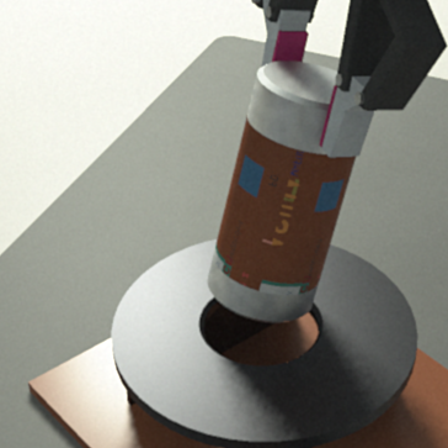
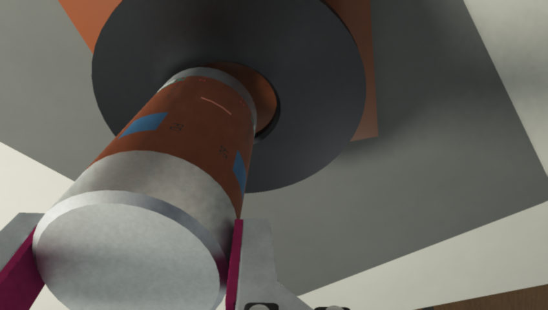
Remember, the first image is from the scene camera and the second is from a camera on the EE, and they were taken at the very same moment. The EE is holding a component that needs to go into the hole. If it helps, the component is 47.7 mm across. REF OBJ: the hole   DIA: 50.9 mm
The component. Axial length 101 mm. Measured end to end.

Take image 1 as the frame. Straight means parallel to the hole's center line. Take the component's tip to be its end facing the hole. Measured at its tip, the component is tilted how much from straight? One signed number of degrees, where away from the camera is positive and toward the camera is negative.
-9°
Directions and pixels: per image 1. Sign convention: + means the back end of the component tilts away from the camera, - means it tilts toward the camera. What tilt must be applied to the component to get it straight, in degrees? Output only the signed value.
-9
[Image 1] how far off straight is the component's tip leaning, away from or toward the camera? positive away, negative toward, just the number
-9°
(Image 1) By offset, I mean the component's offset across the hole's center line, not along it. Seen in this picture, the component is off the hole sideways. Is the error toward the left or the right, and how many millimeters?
Toward the left, 0.9 mm
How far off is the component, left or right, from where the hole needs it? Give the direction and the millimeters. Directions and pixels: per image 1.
0.9 mm left
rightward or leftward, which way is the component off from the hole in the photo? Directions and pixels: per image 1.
leftward
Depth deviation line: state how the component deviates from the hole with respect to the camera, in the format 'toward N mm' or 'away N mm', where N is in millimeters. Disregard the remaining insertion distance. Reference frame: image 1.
away 8.6 mm
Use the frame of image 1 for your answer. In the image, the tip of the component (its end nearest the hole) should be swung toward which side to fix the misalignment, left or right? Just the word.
right
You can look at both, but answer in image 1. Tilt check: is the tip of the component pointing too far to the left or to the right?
left
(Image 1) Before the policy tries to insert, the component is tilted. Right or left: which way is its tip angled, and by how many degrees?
Left, 13 degrees
